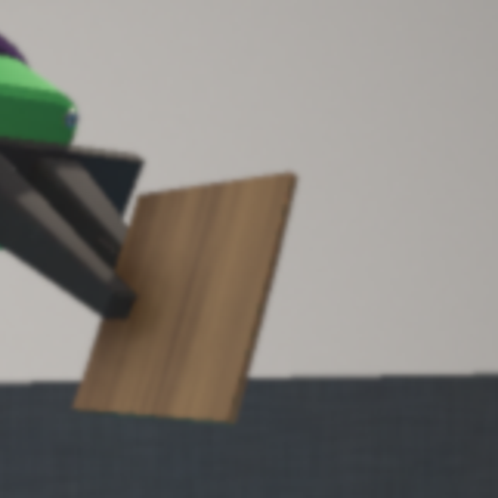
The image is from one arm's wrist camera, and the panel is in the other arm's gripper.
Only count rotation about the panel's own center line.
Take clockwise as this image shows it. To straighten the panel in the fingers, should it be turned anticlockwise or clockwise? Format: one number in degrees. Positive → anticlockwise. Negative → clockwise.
22.0

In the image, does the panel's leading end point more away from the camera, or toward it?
Toward

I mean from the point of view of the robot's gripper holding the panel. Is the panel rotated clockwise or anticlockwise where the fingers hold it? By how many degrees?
Anticlockwise, 22.0°

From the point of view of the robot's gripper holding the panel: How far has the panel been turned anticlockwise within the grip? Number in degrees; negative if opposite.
22.0

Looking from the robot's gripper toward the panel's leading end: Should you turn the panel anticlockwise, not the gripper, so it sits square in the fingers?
No
